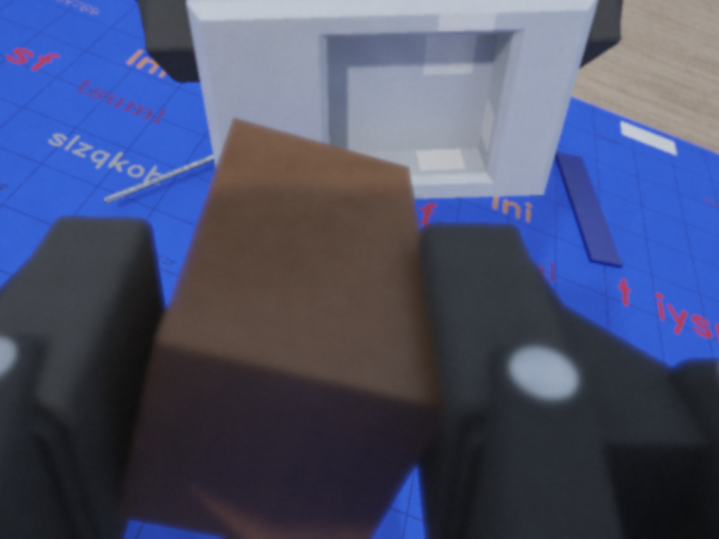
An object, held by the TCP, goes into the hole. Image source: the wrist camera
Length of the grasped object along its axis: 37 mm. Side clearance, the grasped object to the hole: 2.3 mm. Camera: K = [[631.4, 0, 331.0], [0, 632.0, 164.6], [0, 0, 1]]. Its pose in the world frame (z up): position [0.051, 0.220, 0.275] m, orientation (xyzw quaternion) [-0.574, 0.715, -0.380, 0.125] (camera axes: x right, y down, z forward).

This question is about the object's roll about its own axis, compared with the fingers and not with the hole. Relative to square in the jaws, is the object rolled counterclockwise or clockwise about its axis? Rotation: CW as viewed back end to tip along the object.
clockwise
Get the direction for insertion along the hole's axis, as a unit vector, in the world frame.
[0.95, -0.31, -0.08]
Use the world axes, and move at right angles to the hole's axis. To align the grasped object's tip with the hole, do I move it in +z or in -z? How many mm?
5.2 mm +z
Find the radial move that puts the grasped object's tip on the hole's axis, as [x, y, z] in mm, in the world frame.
[-5.1, -16.8, 5.2]
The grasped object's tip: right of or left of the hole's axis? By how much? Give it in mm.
18.3 mm left
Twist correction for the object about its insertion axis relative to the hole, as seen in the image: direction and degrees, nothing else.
counterclockwise 18°
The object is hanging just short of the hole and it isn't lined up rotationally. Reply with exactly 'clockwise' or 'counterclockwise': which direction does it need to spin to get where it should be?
counterclockwise
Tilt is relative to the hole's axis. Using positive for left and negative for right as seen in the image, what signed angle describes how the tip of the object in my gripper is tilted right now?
-2°
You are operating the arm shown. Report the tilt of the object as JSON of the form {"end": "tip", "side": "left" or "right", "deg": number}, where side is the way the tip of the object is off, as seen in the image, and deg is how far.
{"end": "tip", "side": "right", "deg": 2}
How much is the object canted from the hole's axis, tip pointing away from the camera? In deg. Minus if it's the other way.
11
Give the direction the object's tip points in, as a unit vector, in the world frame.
[0.89, -0.39, -0.24]
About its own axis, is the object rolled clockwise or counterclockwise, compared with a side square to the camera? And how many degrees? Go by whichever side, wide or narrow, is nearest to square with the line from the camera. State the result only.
10 deg clockwise
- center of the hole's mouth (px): (414, 115)
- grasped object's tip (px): (298, 214)
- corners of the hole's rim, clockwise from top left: (326, 41), (515, 36), (487, 177), (329, 182)
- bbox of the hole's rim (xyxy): [326, 36, 515, 182]
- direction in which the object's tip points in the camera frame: [0.02, -0.50, 0.87]
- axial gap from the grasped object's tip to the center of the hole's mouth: 20.9 mm
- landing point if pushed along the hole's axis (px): (299, 120)
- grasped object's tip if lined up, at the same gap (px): (434, 208)
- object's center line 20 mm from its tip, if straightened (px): (296, 343)
